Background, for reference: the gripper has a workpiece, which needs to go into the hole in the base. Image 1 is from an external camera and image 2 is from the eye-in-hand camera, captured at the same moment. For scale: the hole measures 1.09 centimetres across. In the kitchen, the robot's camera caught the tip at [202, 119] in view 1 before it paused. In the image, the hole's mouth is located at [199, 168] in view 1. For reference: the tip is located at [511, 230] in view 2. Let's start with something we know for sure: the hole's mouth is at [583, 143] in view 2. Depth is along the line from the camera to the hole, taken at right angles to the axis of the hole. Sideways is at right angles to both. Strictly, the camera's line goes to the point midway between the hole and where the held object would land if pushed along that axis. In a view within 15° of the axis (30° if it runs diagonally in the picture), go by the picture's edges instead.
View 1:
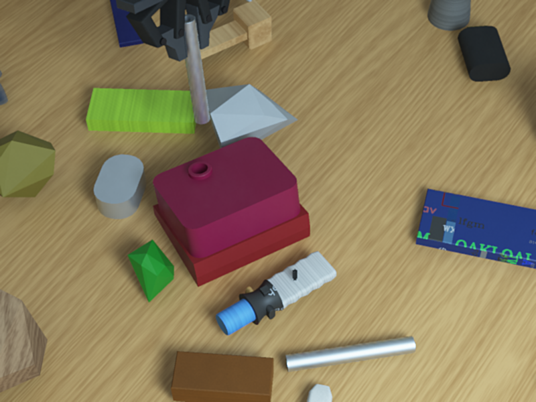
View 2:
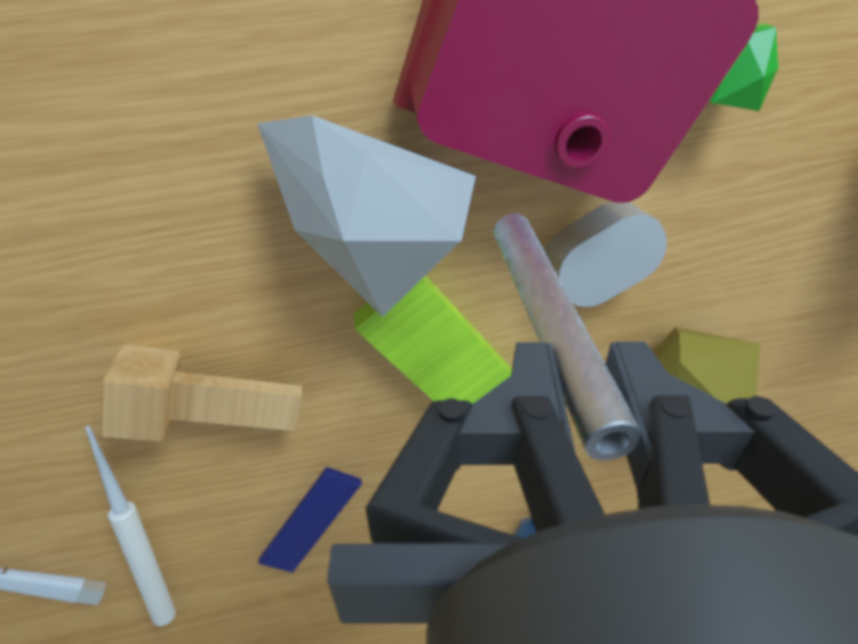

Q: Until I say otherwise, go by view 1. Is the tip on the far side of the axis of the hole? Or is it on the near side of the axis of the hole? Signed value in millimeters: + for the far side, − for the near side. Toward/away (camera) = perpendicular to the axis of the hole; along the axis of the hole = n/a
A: +28.3
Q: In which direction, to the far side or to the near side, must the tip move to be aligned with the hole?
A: Near side
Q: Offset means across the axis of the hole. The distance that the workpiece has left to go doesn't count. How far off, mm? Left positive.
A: -8.1 mm
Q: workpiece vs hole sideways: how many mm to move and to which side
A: 8.1 mm, left
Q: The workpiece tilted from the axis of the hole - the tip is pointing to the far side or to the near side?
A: Far side
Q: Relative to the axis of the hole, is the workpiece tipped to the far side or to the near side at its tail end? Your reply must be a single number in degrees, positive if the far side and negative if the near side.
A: -2
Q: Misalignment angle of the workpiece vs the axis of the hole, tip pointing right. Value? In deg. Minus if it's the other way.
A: -2
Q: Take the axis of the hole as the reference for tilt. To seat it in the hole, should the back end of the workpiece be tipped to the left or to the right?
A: left
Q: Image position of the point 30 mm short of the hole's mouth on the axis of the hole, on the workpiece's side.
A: [192, 132]
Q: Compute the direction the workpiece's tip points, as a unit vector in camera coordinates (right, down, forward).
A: [0.07, 0.73, 0.68]
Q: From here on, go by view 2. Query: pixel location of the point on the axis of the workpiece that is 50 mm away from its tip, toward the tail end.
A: [564, 341]
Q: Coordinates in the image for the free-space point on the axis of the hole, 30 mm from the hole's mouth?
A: [621, 192]
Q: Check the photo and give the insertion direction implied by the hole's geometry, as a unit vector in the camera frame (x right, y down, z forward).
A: [-0.11, -0.65, 0.75]
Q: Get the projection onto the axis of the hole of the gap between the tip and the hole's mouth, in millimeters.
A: 18.2 mm
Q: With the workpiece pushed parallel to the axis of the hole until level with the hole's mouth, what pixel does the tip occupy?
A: [498, 199]
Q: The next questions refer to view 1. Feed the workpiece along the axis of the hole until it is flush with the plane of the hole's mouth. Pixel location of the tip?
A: [206, 140]
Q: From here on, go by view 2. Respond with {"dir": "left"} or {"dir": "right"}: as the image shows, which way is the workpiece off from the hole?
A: {"dir": "left"}
